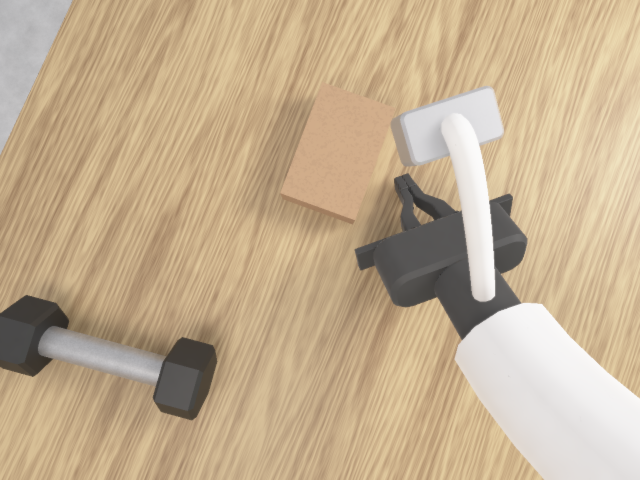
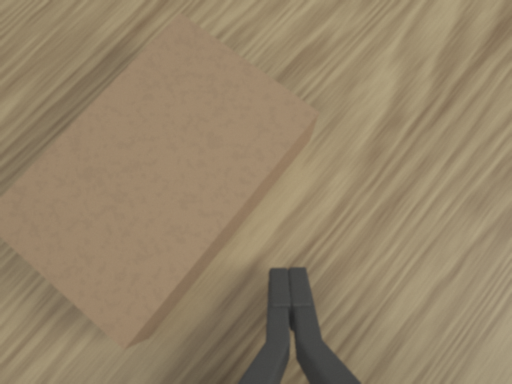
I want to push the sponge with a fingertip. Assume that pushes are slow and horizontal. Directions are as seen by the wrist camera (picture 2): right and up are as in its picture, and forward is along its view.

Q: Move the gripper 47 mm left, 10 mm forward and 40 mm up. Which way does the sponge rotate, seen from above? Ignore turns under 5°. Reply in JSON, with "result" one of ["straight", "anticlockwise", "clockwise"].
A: {"result": "straight"}
